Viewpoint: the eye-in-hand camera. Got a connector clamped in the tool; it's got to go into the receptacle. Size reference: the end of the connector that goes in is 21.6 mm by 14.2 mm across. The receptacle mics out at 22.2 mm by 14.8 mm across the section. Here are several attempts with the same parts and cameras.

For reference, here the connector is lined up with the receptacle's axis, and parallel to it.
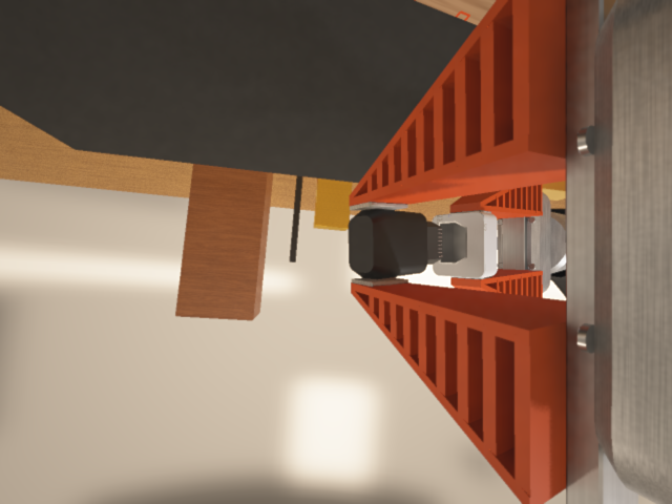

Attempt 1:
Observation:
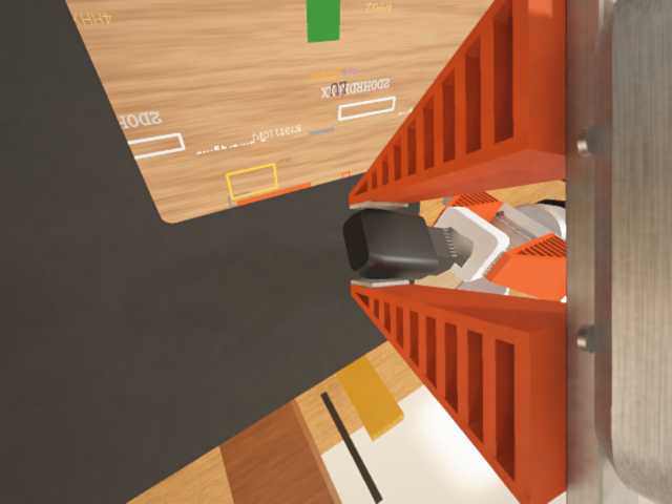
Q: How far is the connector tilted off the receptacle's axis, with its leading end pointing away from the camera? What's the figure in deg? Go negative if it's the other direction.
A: -11
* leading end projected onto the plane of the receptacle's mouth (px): (465, 246)
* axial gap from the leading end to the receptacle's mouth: 29 mm

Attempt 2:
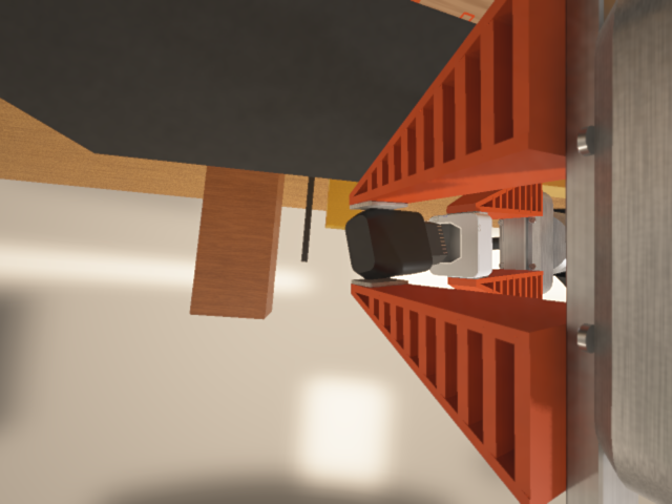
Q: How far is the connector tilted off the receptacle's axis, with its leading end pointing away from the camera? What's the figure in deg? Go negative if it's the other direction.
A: 0
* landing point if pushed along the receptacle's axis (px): (458, 242)
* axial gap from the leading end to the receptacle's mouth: 26 mm
